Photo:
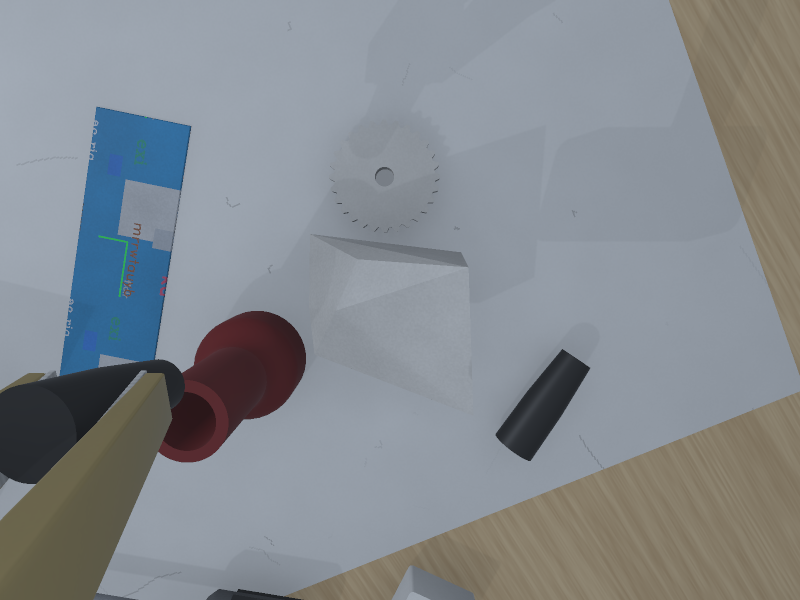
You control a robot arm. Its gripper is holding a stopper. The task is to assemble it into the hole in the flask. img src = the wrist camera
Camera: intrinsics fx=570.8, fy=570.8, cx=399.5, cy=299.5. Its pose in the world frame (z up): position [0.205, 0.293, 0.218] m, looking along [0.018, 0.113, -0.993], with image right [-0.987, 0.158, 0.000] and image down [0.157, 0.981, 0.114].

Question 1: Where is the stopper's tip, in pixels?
x=159, y=385

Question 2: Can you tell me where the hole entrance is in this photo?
x=185, y=421

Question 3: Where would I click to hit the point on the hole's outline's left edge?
x=155, y=421

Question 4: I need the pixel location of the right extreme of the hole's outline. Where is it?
x=216, y=421

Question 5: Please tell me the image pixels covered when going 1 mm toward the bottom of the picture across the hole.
3.8

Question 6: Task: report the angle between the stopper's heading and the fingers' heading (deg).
21

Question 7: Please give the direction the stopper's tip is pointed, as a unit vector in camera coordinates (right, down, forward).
[0.09, -0.04, 1.00]

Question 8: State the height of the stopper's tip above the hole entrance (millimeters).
12.3

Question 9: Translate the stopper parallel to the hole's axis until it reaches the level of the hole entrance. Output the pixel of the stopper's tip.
x=179, y=372

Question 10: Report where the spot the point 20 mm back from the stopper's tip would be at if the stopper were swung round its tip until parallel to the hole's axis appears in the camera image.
x=117, y=412

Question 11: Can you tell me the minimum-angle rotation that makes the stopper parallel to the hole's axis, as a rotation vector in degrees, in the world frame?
[-5, -4, 0]

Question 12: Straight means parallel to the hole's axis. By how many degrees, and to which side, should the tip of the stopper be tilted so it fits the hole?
5° to the left

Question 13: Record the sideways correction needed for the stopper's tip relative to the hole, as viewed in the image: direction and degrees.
Left, 5°

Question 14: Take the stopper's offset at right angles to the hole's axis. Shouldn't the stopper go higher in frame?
No

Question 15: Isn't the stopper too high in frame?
Yes

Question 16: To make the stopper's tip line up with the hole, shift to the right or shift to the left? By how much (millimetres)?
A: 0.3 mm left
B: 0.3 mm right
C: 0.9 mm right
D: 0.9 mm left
C

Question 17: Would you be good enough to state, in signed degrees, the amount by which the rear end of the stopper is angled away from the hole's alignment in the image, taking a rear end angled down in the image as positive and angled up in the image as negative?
-4°

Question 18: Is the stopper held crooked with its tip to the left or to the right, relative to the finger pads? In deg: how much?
5° right

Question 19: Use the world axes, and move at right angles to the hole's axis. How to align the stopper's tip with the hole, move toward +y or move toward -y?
+y

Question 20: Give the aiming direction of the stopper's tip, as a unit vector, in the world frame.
[-0.08, 0.09, -0.99]

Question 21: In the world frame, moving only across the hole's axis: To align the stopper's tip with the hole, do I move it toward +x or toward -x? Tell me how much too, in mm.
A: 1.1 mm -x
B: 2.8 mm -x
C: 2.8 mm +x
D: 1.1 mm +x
D

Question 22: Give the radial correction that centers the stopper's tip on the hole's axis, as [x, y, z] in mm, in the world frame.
[1.1, 12.8, 0.0]
